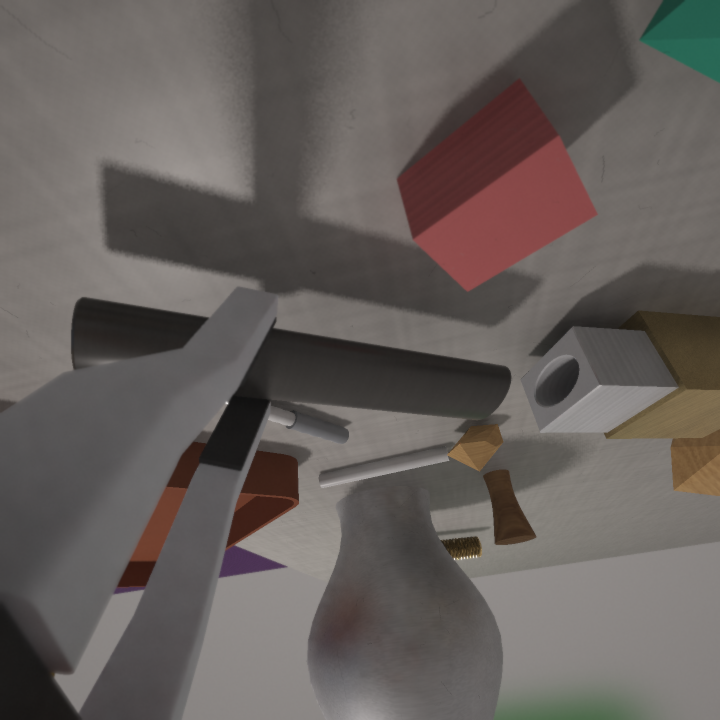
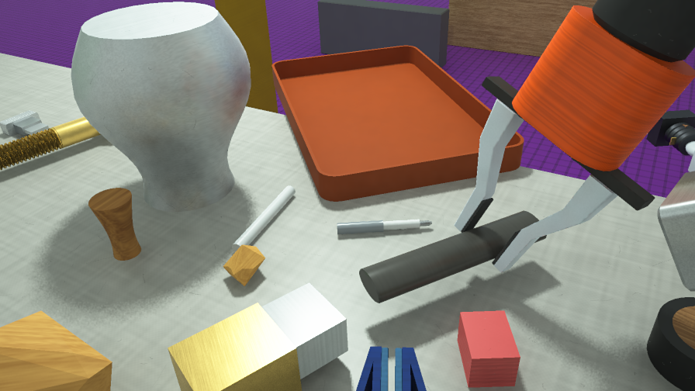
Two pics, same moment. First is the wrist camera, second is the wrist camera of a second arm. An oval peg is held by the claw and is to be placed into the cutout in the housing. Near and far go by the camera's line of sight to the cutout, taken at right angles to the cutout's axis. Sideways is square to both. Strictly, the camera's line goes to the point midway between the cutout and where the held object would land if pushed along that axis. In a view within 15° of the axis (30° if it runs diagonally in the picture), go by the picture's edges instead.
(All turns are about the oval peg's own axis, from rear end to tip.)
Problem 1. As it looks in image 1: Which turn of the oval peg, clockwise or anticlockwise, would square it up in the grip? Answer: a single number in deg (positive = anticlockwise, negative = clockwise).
11
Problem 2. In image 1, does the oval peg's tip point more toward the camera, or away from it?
away
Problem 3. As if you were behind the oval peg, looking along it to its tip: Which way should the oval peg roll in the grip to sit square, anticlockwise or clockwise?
anticlockwise
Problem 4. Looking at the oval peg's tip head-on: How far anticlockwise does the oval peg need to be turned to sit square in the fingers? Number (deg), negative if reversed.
-11
